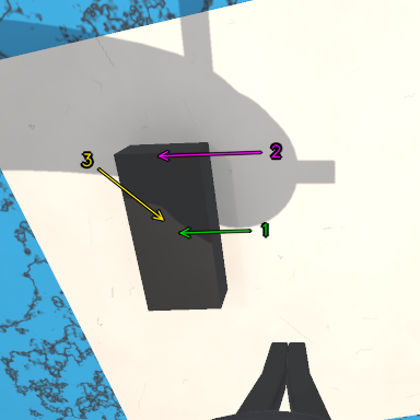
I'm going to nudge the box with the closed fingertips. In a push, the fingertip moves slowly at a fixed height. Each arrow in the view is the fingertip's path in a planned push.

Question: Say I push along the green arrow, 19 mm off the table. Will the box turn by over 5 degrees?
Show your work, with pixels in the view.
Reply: The push goes from [249, 230] to [180, 233].
In the view, it goes mostly left.
The center of mass is at [177, 229]. Projected to the push's height, it's at [174, 233].
The push's line passes through the center of mass.
Pushing left, through the center of mass, slides it with almost no turn.
Answer: No.
